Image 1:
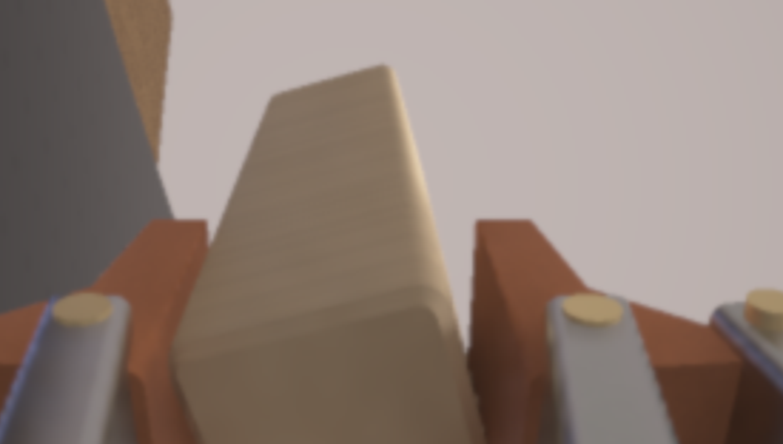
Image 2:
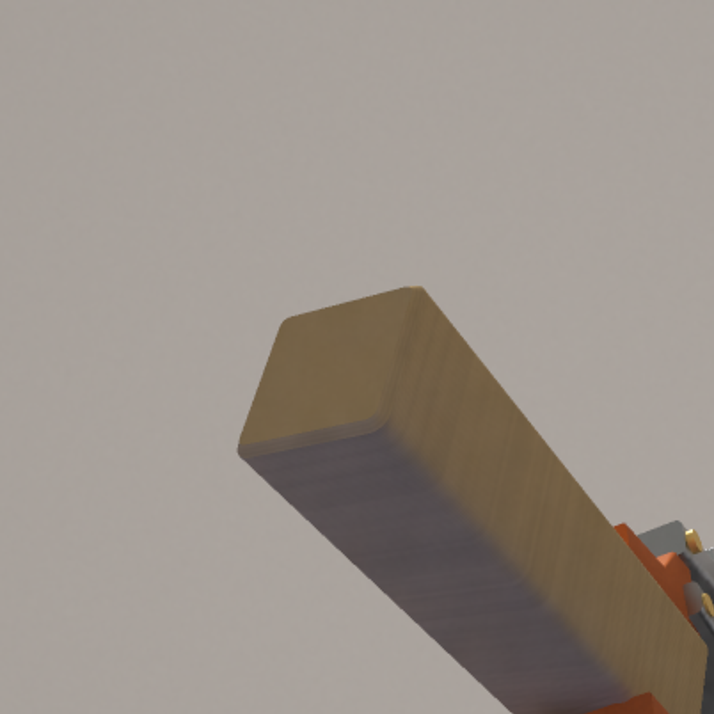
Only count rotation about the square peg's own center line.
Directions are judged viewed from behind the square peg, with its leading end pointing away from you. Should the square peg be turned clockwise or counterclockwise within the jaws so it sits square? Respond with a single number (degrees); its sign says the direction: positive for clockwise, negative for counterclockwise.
16

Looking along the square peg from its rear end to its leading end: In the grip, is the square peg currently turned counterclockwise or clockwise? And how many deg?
counterclockwise, 16°

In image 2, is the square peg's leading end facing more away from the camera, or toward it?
toward

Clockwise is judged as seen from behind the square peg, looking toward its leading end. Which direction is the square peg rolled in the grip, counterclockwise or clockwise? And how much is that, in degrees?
counterclockwise, 16°
